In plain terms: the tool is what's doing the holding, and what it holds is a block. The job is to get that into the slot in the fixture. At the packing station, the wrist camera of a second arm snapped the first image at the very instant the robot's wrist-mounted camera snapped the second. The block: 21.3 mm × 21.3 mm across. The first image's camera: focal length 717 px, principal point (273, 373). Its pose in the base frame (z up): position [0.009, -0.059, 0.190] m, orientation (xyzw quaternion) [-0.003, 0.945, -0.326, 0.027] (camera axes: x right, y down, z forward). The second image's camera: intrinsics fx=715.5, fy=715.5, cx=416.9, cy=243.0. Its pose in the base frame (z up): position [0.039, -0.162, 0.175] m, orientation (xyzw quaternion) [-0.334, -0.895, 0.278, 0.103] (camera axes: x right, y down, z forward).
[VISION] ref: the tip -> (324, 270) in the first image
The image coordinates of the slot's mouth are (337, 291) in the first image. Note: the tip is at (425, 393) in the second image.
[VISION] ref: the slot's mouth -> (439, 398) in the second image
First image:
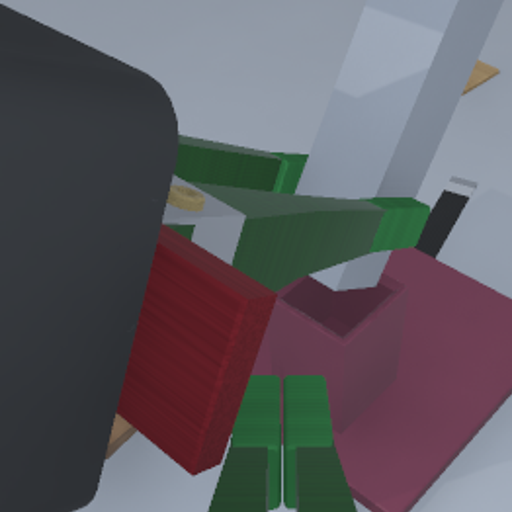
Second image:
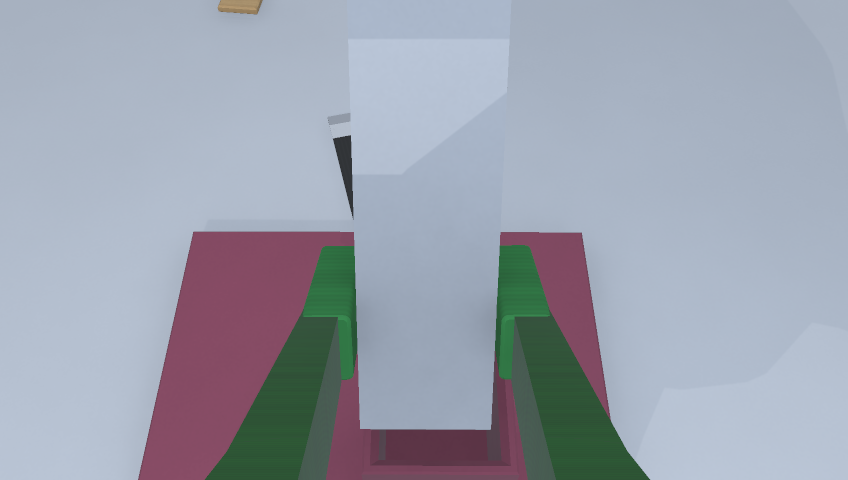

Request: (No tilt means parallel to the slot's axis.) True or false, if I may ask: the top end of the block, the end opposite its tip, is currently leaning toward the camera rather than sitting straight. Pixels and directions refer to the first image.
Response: False
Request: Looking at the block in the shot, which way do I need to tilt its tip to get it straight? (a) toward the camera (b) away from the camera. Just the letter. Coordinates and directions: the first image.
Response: b
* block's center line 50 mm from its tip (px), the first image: (402, 81)
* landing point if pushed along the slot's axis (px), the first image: (324, 290)
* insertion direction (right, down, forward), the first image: [0.05, 0.62, 0.79]
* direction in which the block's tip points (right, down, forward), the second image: [0.00, 0.93, 0.36]
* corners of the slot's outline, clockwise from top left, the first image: (280, 294), (332, 252), (394, 287), (343, 333)
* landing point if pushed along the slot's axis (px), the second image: (424, 409)
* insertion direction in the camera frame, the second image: [0.00, 0.57, 0.82]
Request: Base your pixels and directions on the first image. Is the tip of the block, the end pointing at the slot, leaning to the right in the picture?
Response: No
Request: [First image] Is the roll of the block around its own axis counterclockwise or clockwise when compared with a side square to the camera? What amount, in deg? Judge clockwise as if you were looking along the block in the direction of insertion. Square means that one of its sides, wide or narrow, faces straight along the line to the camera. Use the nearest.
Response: clockwise, 28°
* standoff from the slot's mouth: 7.6 mm
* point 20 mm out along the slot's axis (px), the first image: (338, 235)
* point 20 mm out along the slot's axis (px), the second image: (442, 351)
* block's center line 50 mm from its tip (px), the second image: (427, 111)
